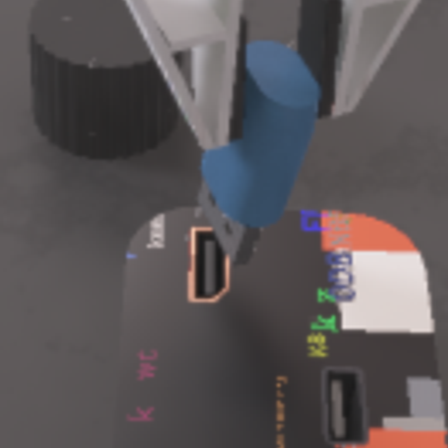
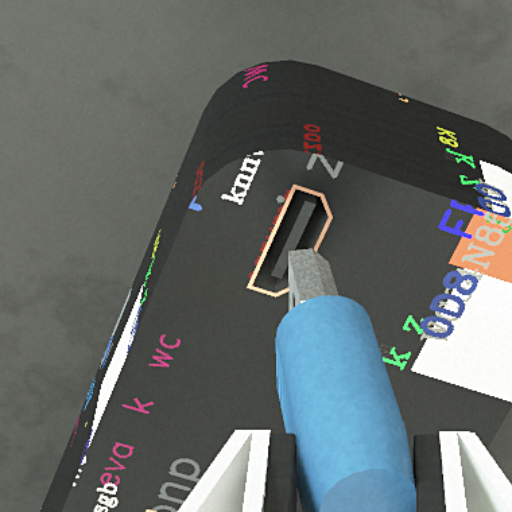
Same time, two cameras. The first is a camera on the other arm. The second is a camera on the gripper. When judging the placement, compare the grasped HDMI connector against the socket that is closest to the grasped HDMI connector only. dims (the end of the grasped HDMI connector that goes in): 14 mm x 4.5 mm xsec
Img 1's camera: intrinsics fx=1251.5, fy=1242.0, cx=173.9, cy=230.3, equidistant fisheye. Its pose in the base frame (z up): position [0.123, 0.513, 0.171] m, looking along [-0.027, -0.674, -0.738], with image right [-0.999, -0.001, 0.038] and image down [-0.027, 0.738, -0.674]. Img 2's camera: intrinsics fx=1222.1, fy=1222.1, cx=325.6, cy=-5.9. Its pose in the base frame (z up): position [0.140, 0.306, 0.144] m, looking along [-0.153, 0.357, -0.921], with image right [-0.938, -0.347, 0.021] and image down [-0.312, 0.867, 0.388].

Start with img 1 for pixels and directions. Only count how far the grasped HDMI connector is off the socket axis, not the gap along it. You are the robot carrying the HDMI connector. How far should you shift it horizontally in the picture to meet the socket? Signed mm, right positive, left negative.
-2.2 mm

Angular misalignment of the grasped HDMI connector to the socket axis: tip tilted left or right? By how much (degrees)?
Left, 9°

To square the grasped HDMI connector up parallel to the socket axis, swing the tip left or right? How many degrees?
Right, 9°

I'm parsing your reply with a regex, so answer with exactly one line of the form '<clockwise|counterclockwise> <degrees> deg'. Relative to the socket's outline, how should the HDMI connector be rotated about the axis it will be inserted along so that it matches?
clockwise 22 deg

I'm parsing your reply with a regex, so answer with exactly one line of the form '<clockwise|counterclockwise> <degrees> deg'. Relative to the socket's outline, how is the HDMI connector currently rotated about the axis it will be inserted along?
counterclockwise 22 deg

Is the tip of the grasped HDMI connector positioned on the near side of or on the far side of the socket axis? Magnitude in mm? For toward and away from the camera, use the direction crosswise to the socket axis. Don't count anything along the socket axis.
Near side, 0.6 mm

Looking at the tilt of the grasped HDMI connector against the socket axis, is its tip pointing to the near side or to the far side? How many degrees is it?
Near side, 2°

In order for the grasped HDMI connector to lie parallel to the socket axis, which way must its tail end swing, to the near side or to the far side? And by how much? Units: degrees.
Near side, 2°

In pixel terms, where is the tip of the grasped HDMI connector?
[227, 231]

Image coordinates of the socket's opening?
[209, 263]

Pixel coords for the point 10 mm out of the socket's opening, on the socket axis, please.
[213, 220]

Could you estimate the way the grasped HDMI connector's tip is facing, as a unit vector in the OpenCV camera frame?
[-0.20, 0.68, 0.71]

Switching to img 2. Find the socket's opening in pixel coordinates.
[293, 244]

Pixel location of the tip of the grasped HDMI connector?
[308, 298]

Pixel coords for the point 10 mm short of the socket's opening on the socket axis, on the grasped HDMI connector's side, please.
[292, 296]

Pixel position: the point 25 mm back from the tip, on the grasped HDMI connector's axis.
[353, 469]

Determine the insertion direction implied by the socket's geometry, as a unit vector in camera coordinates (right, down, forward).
[-0.02, -0.39, 0.92]

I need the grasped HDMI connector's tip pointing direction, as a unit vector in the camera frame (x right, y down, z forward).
[-0.18, -0.42, 0.89]

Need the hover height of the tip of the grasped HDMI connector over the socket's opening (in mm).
8.5 mm

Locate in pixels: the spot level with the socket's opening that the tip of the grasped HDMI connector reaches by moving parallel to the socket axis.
[308, 254]

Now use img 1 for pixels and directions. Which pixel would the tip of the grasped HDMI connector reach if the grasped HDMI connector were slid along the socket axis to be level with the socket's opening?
[223, 267]
